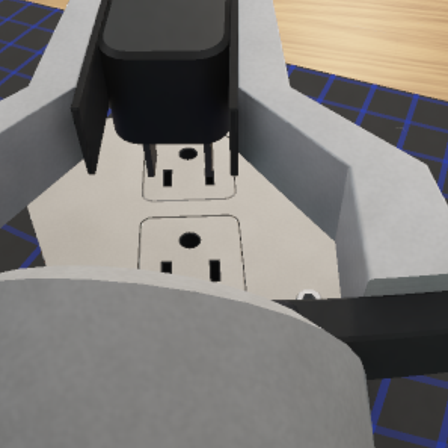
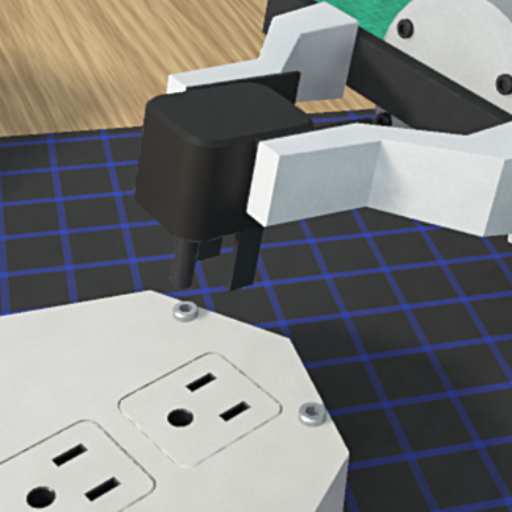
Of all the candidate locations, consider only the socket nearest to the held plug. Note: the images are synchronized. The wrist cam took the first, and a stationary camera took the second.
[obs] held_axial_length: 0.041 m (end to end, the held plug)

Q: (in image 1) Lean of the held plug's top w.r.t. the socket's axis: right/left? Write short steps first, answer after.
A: Tip at (182, 149)
30 mm back along its center line: (172, 46)
If it were straight, that would be at (176, 35)
The difference has a component of 4.5 px left
At about 5.03 px/mm, that's 4.5 / 5.03 = 0.9 mm
Its top leans asin(0.9 / 30) = 2° that way, so its tip points right
Answer: left
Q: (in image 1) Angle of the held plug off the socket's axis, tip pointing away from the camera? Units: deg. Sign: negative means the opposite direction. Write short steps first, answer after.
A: If it were straight, the held plug would be seen about 50° from end-on
It's seen about 42° from end-on
Its top leans 50 - 42 = 8° towards the camera, so its tip points away from the camera
Answer: 8
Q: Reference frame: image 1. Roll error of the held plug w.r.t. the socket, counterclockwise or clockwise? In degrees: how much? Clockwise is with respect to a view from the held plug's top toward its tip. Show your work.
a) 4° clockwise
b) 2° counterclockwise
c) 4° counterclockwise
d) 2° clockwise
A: Across its tip, its midline runs from (151, 149) to (213, 149)
Matched to the socket, that would run from (151, 151) to (213, 148)
So it's rolled about 4° clockwise
Answer: a
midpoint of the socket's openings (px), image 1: (190, 256)
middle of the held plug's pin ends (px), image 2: (203, 277)
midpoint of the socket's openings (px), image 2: (200, 406)
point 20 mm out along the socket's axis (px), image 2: (202, 339)
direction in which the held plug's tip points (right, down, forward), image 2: [-0.19, 0.89, 0.41]
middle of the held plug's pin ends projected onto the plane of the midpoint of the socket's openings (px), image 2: (200, 406)
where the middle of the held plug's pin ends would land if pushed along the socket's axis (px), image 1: (190, 256)
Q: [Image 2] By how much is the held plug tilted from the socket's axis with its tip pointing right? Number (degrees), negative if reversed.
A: -7
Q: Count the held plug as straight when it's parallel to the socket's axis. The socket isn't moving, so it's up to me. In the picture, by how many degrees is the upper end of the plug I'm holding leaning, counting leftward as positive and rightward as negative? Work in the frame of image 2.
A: -7°
